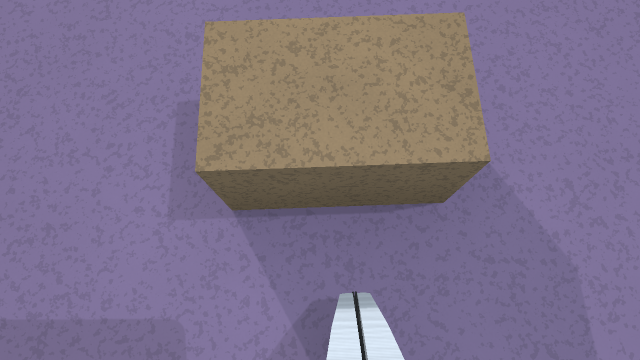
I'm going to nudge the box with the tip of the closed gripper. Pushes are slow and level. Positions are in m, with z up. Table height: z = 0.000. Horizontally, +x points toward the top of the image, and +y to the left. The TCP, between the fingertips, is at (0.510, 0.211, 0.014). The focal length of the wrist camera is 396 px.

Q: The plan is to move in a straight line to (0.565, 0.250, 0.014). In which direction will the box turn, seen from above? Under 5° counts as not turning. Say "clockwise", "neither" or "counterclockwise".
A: clockwise

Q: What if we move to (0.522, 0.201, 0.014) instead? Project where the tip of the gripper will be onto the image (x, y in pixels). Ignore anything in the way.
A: (382, 263)
